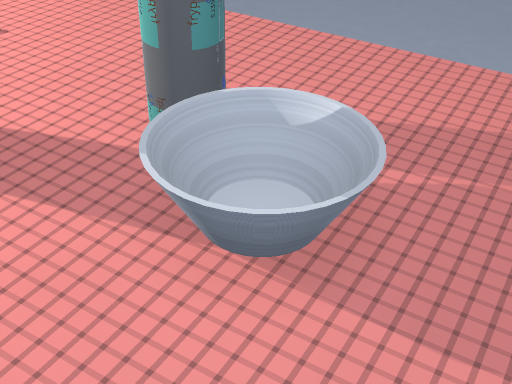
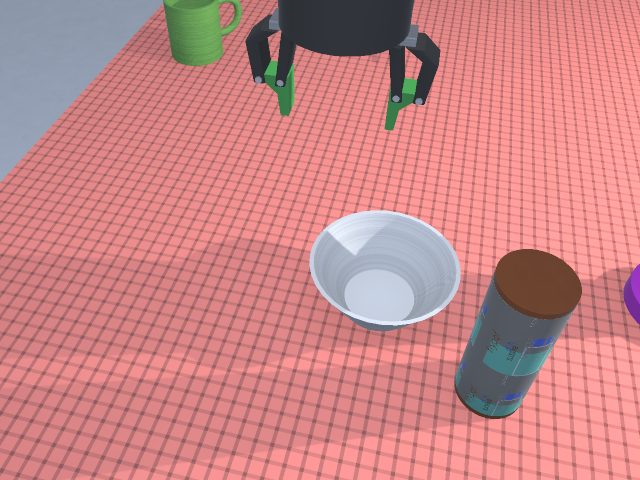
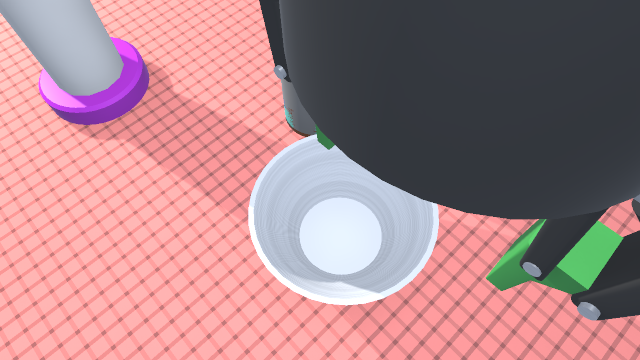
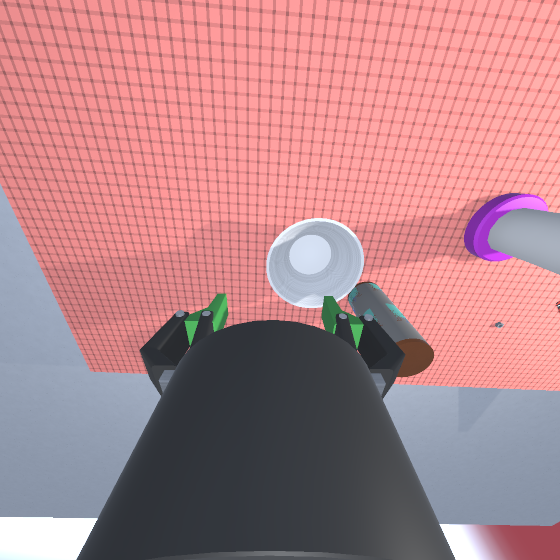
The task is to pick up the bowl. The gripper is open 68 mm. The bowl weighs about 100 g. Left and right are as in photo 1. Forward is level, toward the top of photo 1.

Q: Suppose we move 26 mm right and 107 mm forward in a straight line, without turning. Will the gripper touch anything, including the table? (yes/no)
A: no
